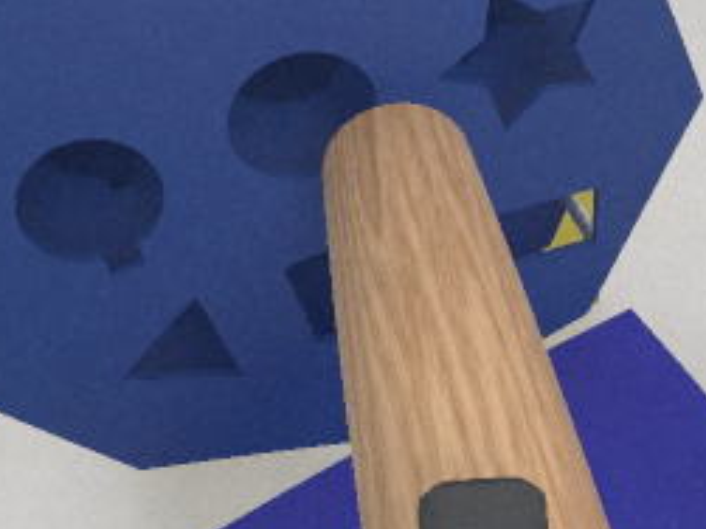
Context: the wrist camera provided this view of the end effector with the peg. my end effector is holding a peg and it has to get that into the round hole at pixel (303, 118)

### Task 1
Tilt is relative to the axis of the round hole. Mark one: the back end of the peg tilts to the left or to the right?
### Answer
left
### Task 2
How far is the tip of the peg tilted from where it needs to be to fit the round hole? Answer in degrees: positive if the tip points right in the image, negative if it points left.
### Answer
+5°
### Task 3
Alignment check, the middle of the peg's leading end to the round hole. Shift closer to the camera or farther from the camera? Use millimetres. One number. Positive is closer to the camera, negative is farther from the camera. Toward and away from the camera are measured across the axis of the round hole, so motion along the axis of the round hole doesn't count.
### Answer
14.4
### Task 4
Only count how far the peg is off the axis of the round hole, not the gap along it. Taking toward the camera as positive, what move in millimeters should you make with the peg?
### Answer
14.4 mm
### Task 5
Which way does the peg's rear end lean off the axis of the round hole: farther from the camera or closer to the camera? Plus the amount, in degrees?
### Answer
closer, 7°
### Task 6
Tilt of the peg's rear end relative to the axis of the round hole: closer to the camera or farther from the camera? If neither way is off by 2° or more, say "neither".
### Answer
closer
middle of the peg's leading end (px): (396, 168)
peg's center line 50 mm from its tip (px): (432, 318)
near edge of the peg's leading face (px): (377, 106)
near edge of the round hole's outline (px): (278, 58)
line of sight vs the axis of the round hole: 32°
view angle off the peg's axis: 31°
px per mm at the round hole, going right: 4.8
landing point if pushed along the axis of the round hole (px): (386, 143)
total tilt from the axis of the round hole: 9°
